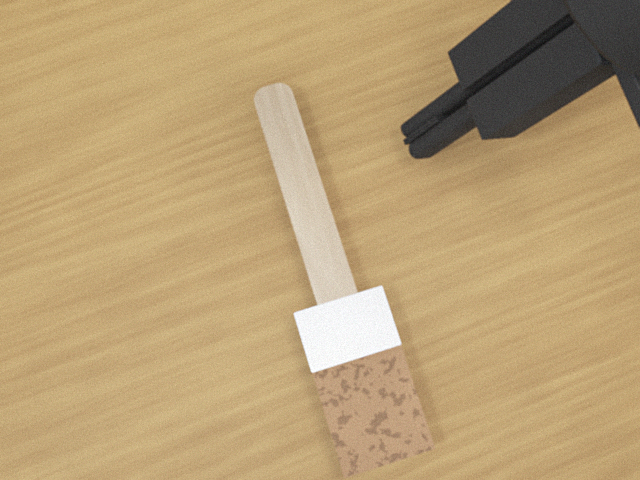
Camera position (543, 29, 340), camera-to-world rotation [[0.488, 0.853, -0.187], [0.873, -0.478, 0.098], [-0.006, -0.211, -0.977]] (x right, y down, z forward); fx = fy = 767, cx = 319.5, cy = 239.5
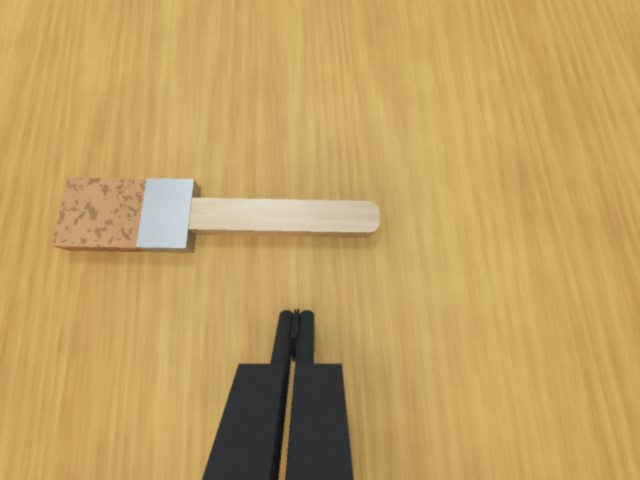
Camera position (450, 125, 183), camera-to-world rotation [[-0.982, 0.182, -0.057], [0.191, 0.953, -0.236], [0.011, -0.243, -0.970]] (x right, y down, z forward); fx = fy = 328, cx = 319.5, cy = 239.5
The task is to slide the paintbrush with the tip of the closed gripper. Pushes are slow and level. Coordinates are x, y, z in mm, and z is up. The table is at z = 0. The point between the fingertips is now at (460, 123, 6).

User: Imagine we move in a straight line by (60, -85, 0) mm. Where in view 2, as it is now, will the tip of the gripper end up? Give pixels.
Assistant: (169, 191)

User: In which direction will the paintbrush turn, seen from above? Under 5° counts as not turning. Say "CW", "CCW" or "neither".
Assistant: neither

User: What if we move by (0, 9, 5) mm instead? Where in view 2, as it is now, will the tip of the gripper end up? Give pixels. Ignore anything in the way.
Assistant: (299, 338)

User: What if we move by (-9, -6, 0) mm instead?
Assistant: (311, 305)
